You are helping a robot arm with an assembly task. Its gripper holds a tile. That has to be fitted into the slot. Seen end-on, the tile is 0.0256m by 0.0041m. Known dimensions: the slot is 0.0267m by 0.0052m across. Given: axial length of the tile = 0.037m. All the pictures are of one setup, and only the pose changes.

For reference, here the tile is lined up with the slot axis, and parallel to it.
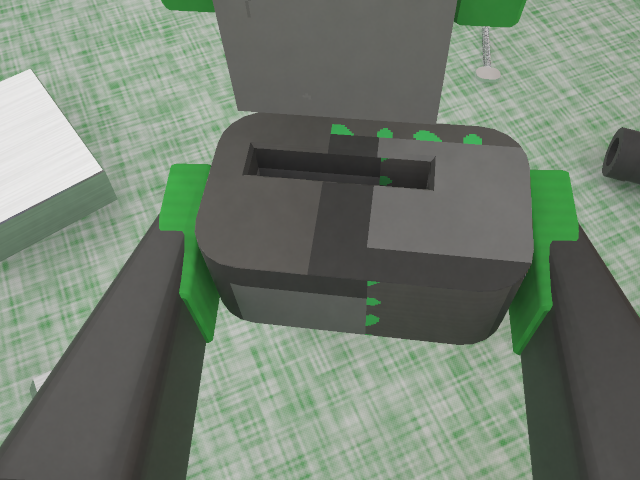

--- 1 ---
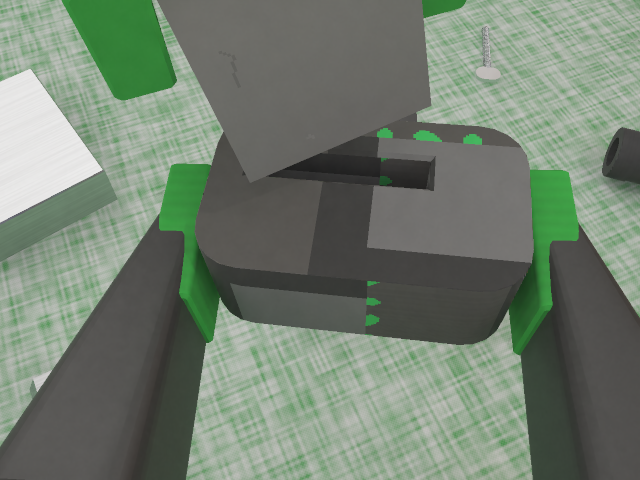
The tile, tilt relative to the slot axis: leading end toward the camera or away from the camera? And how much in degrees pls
Toward, 1°
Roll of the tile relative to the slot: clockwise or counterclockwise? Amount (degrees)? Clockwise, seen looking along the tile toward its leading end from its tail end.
Counterclockwise, 28°
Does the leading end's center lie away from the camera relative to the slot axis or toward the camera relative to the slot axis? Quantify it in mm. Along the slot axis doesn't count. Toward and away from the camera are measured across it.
Toward, 2.4 mm
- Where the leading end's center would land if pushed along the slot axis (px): [337, 178]

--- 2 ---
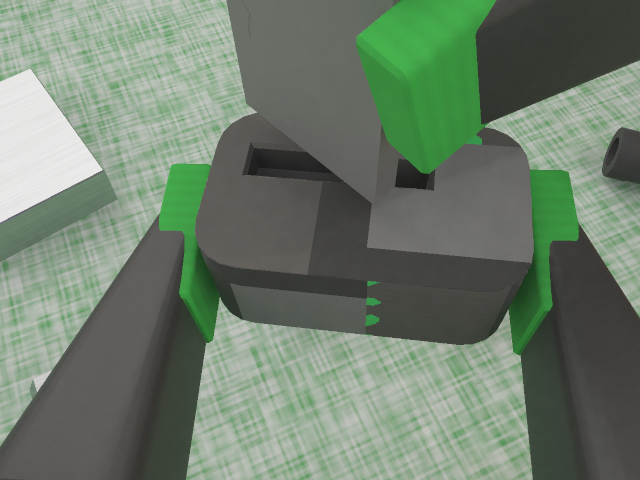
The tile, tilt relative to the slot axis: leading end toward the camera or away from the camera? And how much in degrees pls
Away, 2°
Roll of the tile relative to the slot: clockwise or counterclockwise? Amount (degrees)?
Clockwise, 37°
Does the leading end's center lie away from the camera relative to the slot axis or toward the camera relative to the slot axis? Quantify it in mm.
Away, 0.5 mm
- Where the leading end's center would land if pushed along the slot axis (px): [318, 164]
